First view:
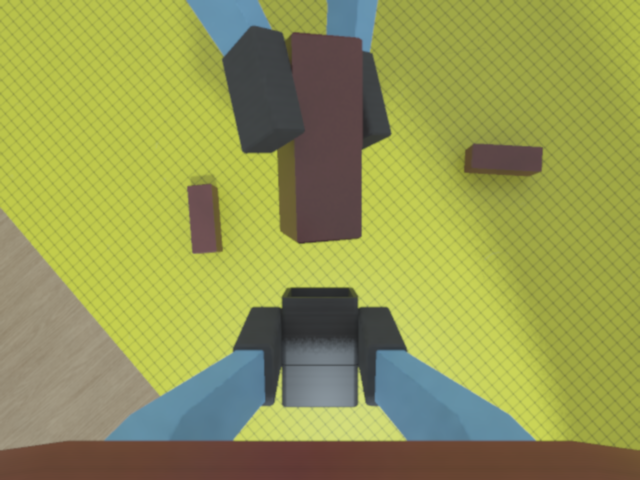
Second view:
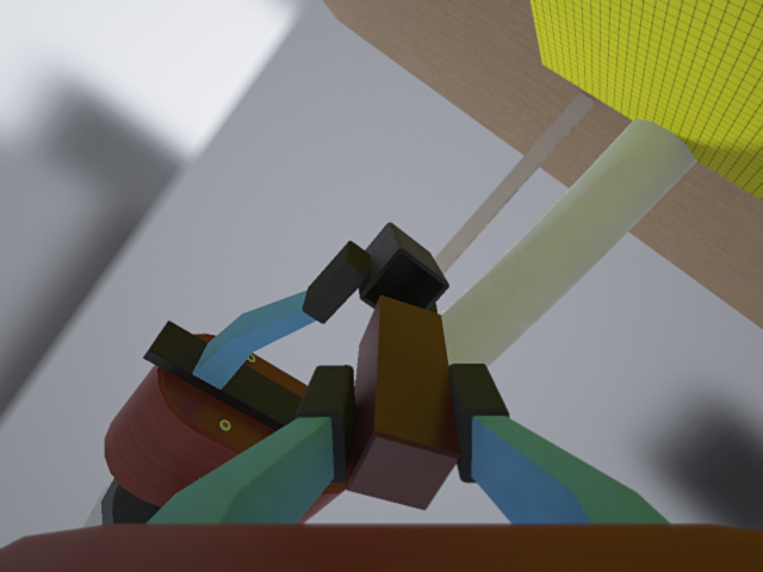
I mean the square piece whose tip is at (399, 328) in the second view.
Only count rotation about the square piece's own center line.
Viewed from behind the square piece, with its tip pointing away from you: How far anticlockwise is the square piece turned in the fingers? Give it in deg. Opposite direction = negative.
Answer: -22
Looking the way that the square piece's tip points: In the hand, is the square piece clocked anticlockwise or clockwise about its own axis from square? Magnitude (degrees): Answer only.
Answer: clockwise, 22°
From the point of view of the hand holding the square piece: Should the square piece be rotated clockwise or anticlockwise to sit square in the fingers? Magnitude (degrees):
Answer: anticlockwise, 22°
